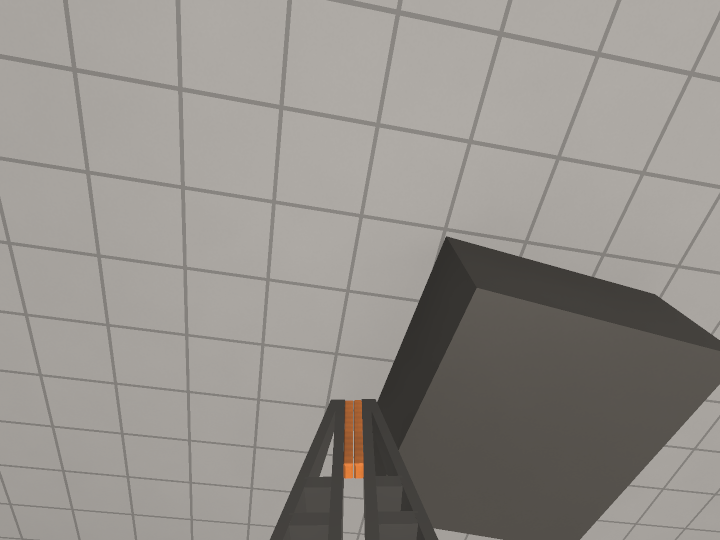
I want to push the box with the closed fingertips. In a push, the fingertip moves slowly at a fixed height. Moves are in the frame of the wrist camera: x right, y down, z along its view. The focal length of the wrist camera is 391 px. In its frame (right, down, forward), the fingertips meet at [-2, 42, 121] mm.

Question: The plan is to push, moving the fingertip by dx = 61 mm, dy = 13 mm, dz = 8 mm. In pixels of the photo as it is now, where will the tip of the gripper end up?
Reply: [538, 438]

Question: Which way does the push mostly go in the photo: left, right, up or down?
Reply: right

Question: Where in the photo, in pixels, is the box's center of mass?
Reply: [512, 404]

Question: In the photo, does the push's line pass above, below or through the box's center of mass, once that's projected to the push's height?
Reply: Through it

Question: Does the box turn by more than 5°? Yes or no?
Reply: No

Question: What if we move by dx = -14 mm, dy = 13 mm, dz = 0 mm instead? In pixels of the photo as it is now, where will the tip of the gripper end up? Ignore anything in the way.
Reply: [307, 448]

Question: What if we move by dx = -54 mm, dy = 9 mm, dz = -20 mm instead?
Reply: [145, 465]

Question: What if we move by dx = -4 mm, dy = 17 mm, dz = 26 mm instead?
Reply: [342, 427]

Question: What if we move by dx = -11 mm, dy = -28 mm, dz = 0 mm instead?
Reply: [318, 316]

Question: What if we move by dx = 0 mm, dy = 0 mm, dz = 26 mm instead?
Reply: [354, 382]
